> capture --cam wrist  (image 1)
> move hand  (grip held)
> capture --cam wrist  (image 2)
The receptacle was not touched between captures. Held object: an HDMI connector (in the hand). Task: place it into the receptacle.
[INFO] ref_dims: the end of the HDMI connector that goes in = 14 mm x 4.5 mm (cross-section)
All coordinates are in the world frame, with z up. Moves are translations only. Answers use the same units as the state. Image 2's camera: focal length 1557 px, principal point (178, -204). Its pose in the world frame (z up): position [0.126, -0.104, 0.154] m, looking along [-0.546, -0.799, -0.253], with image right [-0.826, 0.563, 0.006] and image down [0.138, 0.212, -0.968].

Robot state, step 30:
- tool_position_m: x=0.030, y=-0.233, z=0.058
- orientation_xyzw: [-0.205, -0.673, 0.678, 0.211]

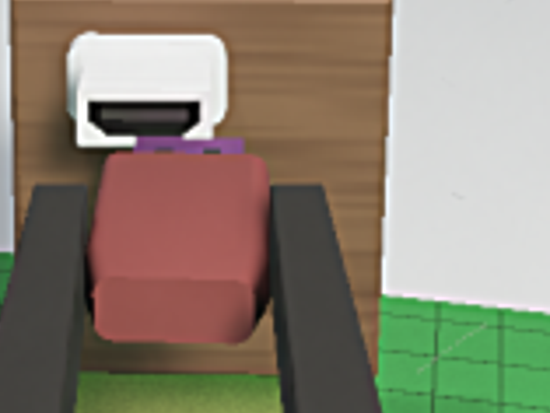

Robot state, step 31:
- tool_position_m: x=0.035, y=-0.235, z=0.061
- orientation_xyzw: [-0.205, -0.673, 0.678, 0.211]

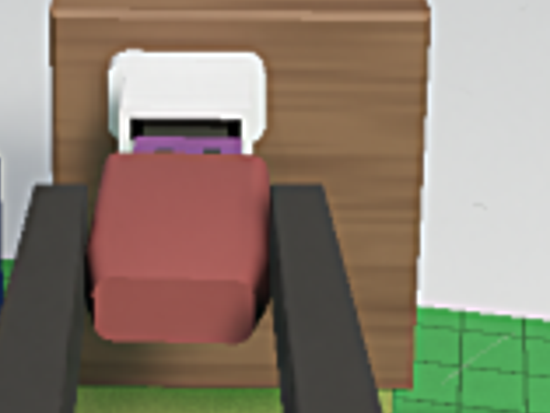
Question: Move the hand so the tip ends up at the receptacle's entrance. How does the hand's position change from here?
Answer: x=-0.001, y=-0.002, z=0.001

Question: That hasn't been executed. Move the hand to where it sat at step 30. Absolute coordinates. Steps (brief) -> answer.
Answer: Now at x=0.035, y=-0.235, z=0.061
Move by x=-0.005, y=0.002, z=-0.003
x: 0.035 - 0.005 = 0.030
y: -0.235 + 0.002 = -0.233
z: 0.061 - 0.003 = 0.058
=> x=0.030, y=-0.233, z=0.058

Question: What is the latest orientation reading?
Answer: [-0.205, -0.673, 0.678, 0.211]
